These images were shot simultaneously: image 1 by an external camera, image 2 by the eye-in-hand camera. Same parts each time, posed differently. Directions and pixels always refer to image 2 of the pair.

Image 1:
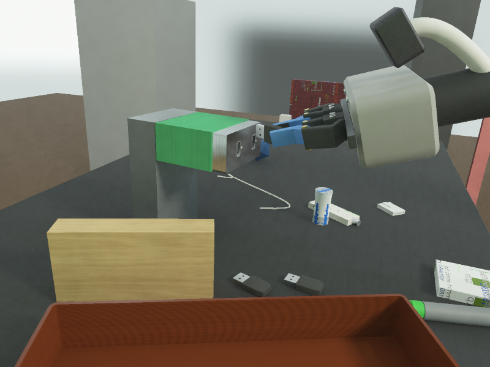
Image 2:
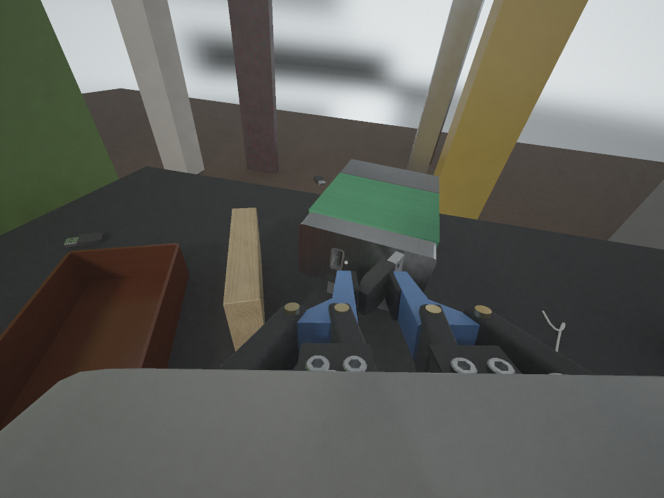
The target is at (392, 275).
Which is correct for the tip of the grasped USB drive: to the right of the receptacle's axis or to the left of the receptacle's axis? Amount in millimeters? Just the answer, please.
1.4 mm right
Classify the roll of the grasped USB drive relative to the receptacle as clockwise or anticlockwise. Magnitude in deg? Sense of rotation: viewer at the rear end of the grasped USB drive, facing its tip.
6° anticlockwise
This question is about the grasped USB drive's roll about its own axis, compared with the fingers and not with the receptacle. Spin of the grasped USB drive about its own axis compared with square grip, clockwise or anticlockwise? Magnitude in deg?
0°
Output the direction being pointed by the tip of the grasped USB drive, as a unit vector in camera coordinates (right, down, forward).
[0.62, -0.44, 0.65]

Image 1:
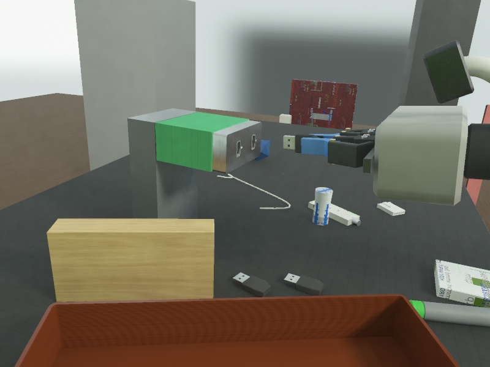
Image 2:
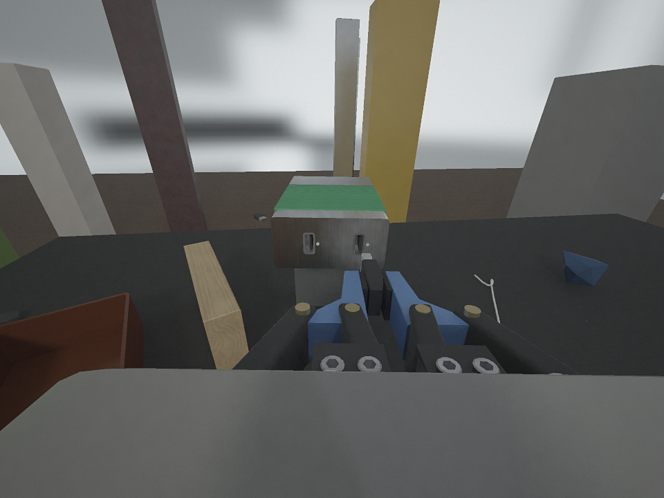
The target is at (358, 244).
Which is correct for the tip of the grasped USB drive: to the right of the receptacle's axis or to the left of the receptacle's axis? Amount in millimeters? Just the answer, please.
1.4 mm right
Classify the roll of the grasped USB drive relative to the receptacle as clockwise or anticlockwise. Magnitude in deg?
0°
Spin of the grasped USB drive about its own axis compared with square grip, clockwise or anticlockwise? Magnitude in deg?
0°
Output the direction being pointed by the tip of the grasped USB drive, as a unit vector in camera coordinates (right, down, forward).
[0.00, -0.40, 0.92]

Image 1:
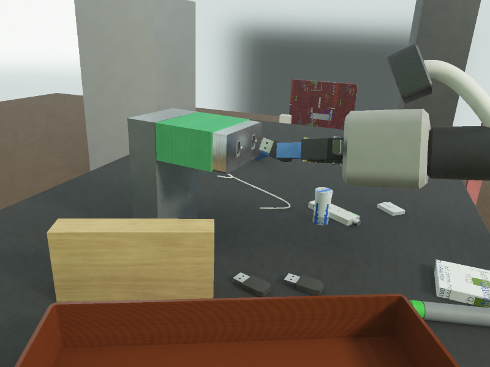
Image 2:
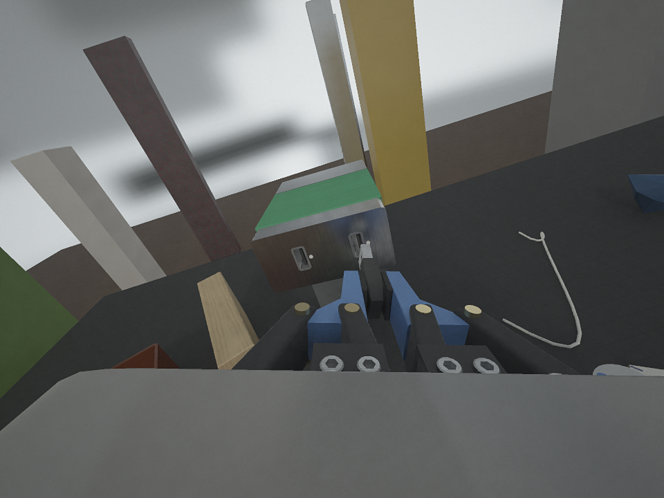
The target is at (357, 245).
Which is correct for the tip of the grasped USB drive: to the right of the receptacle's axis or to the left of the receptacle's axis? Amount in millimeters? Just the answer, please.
2.2 mm right
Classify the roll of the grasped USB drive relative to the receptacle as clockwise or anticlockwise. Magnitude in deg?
16° clockwise
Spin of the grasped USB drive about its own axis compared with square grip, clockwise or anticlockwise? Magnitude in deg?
0°
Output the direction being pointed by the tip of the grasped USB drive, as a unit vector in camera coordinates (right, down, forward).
[-0.04, -0.65, 0.76]

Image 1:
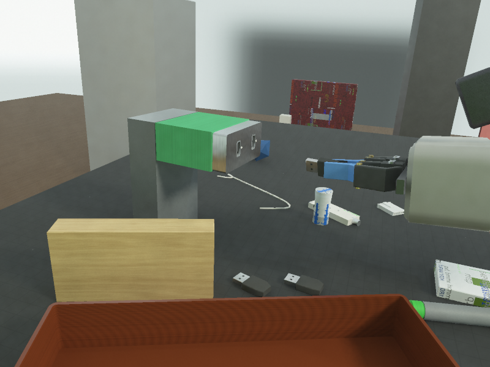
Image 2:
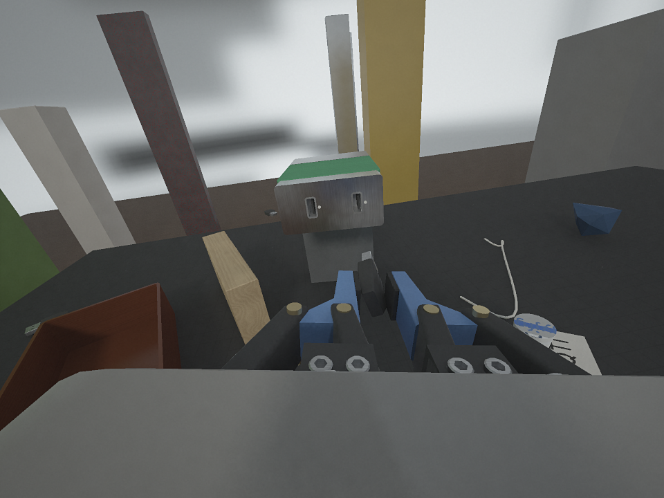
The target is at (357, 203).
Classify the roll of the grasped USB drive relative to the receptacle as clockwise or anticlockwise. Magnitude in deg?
17° anticlockwise
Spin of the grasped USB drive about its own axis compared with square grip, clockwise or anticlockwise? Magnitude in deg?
24° anticlockwise
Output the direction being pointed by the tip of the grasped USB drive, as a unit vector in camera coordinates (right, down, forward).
[0.09, -0.45, 0.89]
